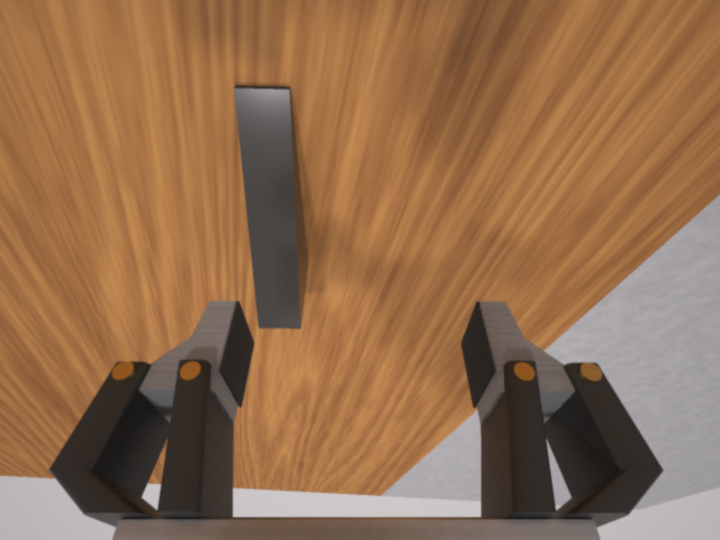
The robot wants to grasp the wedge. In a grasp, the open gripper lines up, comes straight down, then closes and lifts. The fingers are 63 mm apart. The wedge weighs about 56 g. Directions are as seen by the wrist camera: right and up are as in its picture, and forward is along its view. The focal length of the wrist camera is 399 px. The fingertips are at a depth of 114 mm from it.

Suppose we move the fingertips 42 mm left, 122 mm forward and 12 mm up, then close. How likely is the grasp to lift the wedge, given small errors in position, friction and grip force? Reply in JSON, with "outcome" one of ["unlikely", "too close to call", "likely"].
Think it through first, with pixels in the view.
Open fingertips: (234, 275) and (341, 276)
Their height above the table: 12 mm
Way in: clear.
The fingers overlap it by 36 mm from their tips.
Width at the pads: 23 mm
Once gripped, the pads press on it head-on.
Weight: about 56 g
Center of mass: (278, 235), 35 mm horizontally from the middle of where it's gripped
The pads can hold that.
Answer: {"outcome": "likely"}
